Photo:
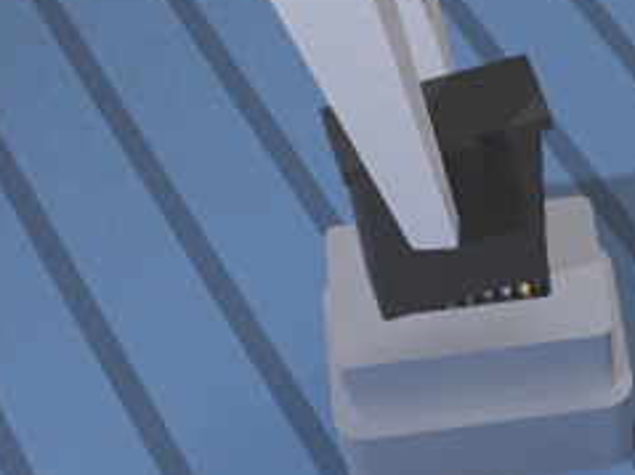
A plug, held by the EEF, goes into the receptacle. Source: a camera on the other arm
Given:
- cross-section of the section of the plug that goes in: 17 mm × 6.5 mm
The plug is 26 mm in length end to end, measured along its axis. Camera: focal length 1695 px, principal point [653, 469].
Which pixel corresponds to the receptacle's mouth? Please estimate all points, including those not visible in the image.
[466, 279]
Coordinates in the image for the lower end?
[457, 273]
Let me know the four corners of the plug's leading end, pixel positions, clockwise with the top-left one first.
[365, 270], [529, 224], [550, 275], [383, 324]
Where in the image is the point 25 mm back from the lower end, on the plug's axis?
[436, 115]
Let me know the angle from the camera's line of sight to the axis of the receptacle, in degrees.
36 degrees
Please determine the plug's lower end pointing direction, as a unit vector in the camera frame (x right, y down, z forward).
[-0.03, 0.44, 0.90]
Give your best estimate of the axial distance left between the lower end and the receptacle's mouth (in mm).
9 mm
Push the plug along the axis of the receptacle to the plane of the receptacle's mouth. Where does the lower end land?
[465, 322]
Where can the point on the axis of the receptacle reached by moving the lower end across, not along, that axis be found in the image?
[458, 229]
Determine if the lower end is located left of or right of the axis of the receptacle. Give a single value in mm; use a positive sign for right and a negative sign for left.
-1
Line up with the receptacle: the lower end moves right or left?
right
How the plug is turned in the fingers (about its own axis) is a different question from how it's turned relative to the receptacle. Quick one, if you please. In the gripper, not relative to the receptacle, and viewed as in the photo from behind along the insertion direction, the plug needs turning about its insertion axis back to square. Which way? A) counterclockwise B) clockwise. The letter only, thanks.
B
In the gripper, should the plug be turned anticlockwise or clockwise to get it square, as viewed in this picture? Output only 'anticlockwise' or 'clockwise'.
clockwise
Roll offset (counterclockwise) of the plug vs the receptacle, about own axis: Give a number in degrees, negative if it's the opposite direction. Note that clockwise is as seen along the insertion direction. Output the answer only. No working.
11
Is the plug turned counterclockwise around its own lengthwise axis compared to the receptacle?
yes
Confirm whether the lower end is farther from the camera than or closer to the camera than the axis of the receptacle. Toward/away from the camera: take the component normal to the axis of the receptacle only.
closer
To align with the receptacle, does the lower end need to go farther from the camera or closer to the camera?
farther
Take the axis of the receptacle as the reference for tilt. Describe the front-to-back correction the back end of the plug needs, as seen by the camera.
Leaning away from the camera
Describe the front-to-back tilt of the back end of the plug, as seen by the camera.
Leaning toward the camera
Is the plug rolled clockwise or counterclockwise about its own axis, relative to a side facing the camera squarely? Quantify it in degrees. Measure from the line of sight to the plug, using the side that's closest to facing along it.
counterclockwise, 11 degrees
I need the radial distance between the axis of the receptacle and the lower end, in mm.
5 mm
